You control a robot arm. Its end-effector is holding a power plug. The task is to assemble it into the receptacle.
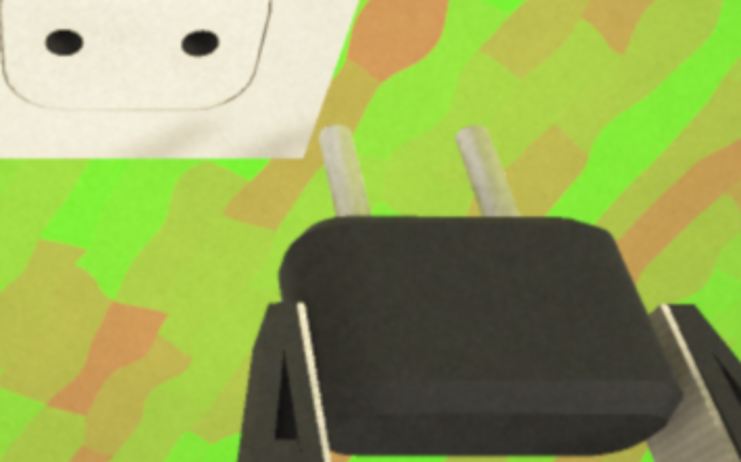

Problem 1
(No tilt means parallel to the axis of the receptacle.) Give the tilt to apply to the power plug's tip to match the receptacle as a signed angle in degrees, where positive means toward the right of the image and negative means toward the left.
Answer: -2°

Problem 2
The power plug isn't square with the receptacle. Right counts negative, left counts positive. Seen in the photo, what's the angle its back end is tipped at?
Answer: 2°

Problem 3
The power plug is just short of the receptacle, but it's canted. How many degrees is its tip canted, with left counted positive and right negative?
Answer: -2°

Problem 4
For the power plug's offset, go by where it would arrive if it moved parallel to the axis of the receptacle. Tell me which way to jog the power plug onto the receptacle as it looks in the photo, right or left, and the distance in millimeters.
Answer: Left, 34 millimeters

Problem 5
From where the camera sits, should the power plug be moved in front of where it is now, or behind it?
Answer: in front

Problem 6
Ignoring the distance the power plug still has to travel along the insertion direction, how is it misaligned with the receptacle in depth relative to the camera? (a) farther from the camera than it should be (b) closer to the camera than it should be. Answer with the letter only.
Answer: a

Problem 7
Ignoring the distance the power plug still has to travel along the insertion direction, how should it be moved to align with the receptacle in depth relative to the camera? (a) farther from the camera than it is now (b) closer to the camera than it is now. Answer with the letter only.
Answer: b
